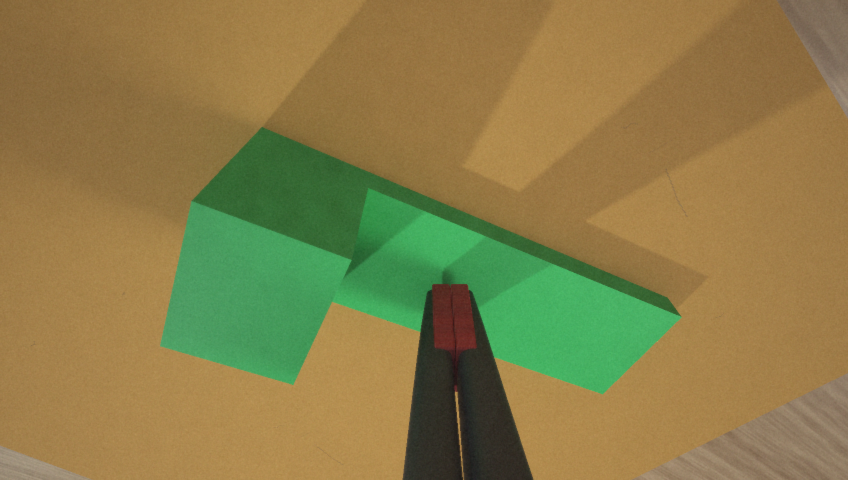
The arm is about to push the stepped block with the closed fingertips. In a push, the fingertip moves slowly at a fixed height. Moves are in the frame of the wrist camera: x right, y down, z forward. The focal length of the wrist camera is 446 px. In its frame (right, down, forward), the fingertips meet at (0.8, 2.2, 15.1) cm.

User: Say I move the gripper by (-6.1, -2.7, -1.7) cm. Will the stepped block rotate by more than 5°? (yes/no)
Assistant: no

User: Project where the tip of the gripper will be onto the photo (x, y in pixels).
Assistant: (249, 222)
